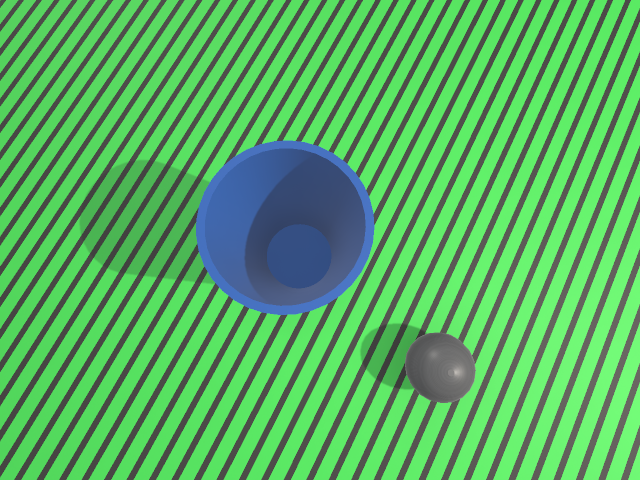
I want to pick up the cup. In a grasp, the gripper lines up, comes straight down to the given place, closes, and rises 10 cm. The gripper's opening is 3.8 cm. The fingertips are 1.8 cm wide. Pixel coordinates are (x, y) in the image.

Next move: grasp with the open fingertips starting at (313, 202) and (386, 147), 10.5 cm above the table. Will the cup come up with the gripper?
No.
